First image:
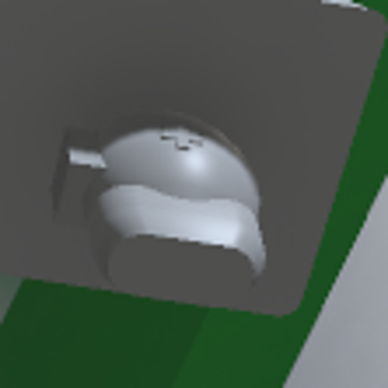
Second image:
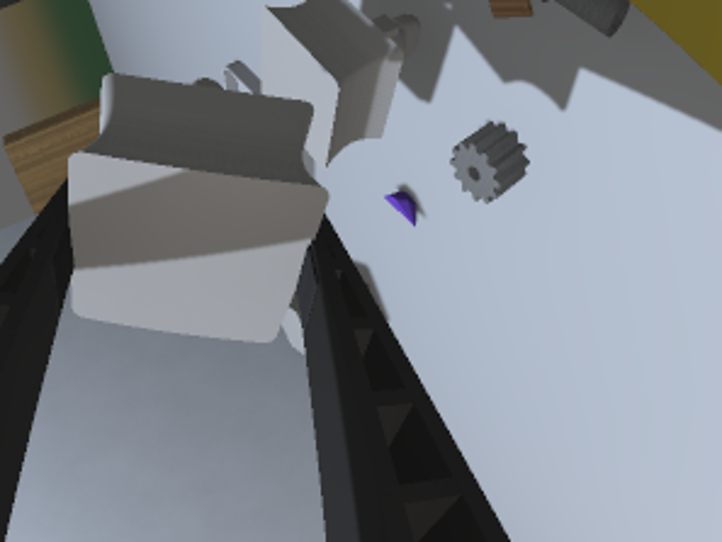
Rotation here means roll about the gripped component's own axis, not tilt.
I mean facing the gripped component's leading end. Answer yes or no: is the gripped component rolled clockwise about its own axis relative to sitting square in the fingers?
No
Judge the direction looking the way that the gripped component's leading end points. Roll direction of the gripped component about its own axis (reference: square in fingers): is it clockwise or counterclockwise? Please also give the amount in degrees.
4 deg clockwise
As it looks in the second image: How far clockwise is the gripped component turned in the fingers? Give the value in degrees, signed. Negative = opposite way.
4
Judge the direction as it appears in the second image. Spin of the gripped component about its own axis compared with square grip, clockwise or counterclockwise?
Clockwise
